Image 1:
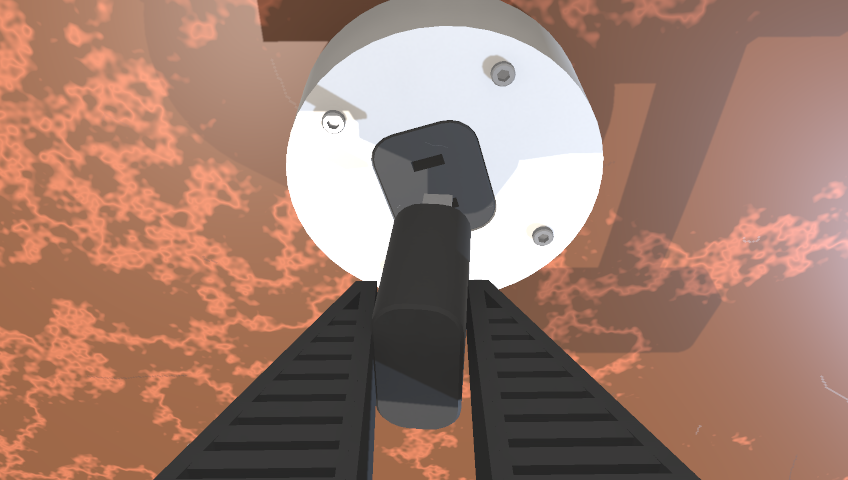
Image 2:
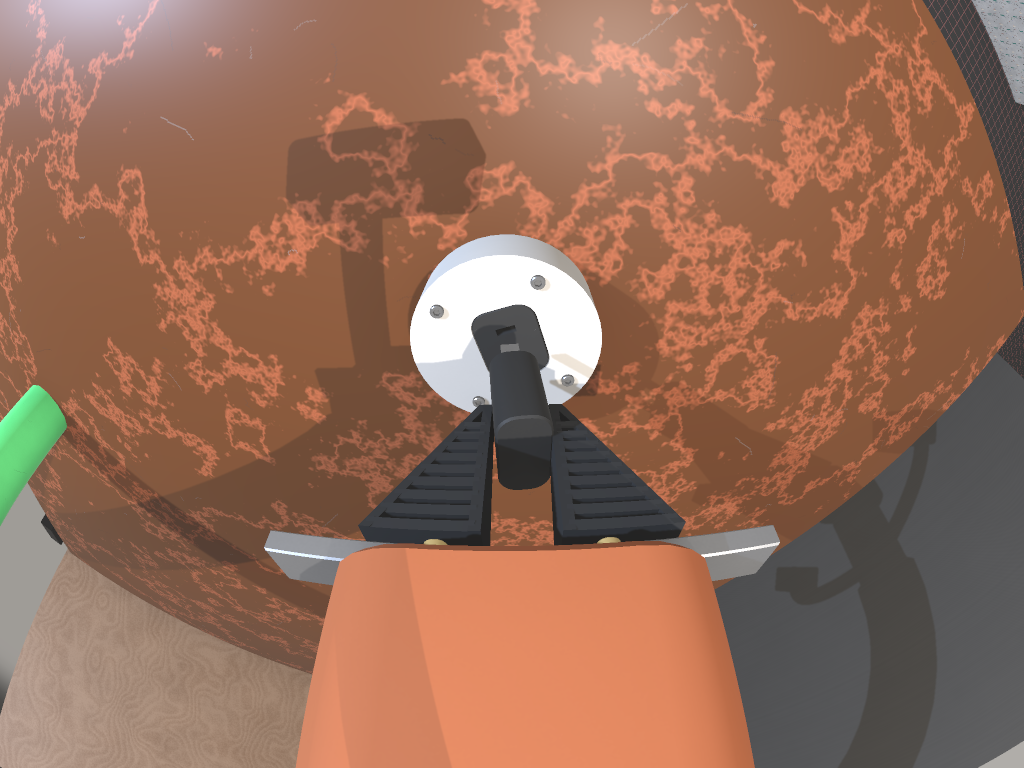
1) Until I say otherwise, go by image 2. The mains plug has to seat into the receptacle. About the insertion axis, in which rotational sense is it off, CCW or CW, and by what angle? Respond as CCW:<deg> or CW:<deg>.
CW:16
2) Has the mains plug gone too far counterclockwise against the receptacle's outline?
No
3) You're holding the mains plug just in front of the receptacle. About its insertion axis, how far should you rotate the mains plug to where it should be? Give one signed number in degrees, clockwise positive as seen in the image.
-16°
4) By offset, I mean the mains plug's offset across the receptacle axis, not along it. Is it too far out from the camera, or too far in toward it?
Too far in toward the camera, 1 mm.
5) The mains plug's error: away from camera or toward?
Toward the camera.
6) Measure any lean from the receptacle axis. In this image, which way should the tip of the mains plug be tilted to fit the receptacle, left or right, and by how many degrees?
Right, 6 degrees
